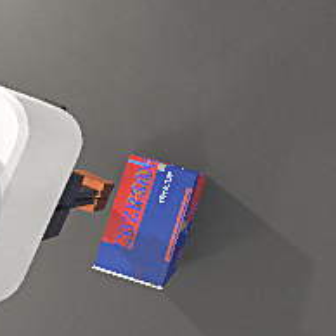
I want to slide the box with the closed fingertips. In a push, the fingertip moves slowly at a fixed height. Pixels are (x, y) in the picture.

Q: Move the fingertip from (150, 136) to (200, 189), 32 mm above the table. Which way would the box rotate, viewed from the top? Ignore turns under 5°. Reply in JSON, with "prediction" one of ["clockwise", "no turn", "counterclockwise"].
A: {"prediction": "clockwise"}
